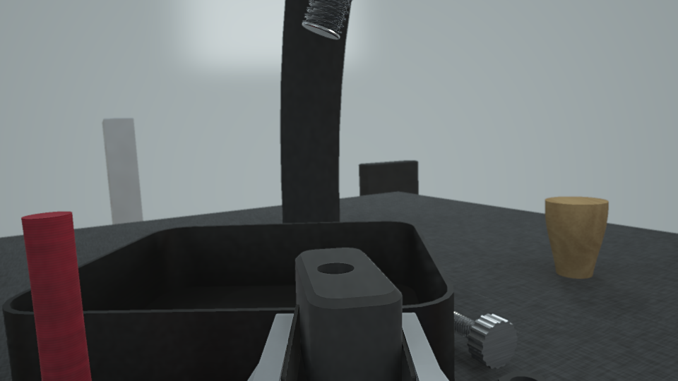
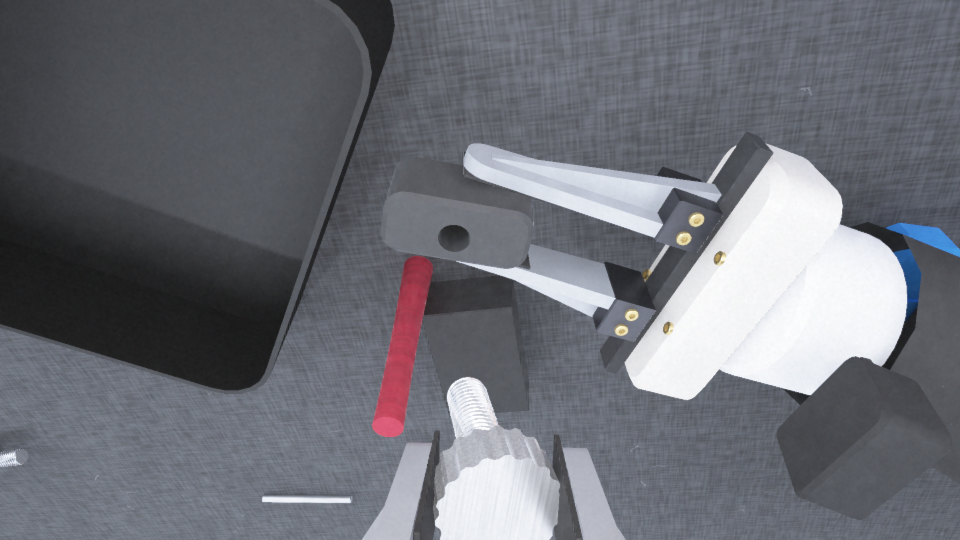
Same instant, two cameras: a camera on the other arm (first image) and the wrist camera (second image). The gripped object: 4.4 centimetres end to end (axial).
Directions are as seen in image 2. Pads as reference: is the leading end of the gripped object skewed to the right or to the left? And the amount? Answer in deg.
Left, 11°
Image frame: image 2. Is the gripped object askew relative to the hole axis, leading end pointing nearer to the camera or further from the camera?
Further
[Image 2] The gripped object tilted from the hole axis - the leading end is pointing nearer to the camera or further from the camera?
Further
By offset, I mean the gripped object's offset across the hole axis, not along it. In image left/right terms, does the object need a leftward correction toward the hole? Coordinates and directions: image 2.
Yes
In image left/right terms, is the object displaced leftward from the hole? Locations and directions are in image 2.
No
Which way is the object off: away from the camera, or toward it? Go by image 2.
away
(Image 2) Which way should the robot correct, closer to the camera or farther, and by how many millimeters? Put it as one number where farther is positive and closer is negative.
-4.5 mm
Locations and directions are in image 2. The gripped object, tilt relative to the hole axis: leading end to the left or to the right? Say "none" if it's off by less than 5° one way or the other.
Left
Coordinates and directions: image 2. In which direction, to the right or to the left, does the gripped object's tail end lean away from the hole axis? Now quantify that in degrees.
Right, 9°
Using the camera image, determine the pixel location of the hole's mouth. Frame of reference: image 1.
[335, 268]
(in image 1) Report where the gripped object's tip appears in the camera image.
[320, 32]
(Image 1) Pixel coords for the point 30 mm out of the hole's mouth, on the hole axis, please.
[333, 160]
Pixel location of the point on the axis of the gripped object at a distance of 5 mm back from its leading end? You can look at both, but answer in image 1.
[327, 11]
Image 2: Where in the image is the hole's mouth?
[454, 238]
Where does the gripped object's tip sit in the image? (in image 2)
[466, 394]
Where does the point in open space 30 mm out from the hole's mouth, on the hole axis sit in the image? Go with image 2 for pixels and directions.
[447, 297]
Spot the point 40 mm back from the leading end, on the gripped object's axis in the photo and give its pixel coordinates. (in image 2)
[496, 499]
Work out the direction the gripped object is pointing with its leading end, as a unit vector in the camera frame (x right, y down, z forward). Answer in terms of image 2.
[-0.16, -0.31, 0.94]
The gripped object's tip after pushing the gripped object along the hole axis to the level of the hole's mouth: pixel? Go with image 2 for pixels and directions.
[475, 252]
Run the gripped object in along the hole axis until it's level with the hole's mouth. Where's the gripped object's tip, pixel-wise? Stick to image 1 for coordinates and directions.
[326, 277]
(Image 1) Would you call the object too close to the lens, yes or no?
Yes
